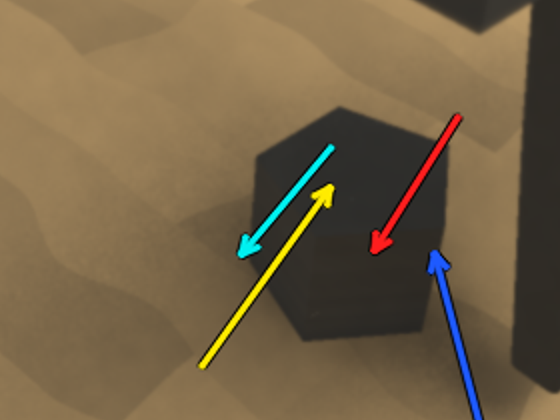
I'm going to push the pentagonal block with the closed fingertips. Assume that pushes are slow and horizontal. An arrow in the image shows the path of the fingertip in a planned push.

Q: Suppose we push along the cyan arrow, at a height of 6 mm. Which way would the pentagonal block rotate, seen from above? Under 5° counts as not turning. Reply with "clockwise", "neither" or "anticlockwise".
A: anticlockwise
